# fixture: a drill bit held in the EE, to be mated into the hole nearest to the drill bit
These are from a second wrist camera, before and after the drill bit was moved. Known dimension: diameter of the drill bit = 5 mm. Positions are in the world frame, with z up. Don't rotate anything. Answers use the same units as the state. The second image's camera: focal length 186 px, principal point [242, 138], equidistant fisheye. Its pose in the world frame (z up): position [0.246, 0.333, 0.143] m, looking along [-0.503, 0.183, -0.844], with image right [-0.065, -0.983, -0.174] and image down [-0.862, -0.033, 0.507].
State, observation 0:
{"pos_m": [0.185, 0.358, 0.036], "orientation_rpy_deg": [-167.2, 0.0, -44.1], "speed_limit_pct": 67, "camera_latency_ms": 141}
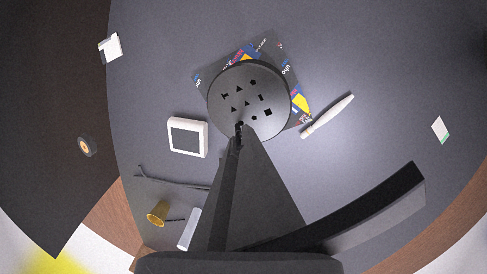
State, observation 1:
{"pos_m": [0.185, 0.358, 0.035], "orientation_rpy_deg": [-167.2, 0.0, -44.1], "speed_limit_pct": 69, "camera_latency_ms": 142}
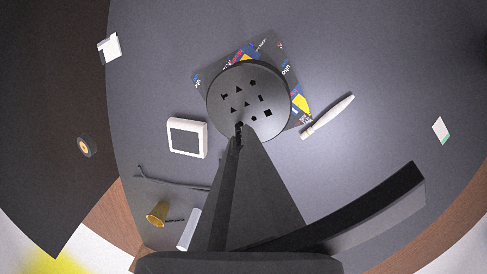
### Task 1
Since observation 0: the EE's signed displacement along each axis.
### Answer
[0.000, 0.000, -0.001]
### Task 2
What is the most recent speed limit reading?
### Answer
69%
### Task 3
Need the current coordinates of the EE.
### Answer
[0.185, 0.358, 0.035]
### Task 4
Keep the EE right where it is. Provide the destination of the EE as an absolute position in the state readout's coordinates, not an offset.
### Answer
[0.185, 0.358, 0.035]
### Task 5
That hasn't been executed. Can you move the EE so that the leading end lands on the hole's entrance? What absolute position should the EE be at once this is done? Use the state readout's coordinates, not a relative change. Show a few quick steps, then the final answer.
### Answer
Now at [0.185, 0.358, 0.035]
Move by [0.001, -0.003, -0.001]
x: 0.185 + 0.001 = 0.186
y: 0.358 - 0.003 = 0.355
z: 0.035 - 0.001 = 0.034
=> [0.186, 0.355, 0.034]
